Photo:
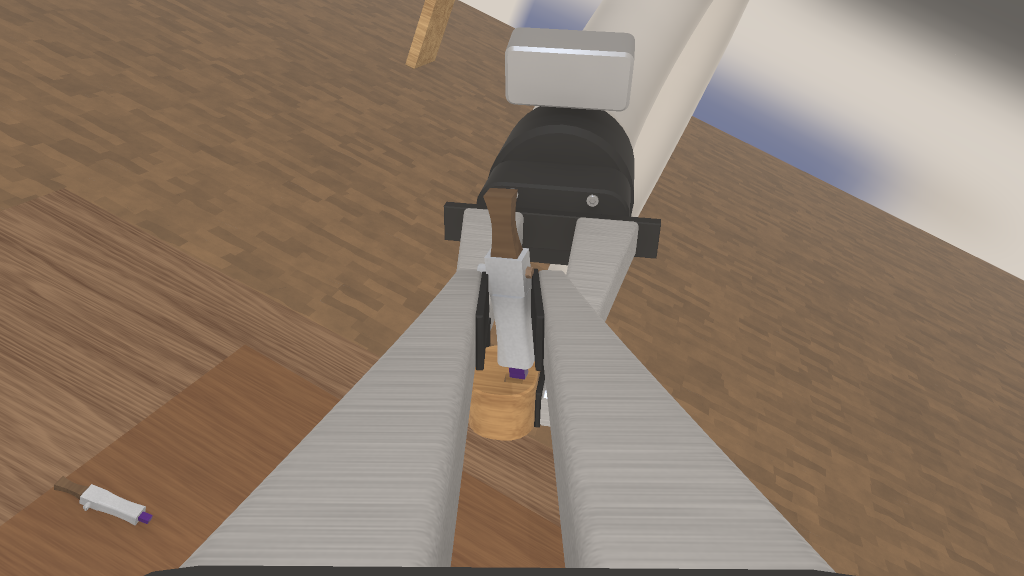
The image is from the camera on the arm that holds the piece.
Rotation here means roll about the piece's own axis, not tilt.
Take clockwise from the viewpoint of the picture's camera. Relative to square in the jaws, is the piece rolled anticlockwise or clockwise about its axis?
clockwise
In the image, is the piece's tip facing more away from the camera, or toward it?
away
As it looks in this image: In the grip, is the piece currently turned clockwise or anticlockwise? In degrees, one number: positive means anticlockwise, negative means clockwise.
-18
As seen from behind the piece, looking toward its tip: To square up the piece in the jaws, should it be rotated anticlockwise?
yes
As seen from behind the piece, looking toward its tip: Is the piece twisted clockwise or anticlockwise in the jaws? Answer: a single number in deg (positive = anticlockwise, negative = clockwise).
-18
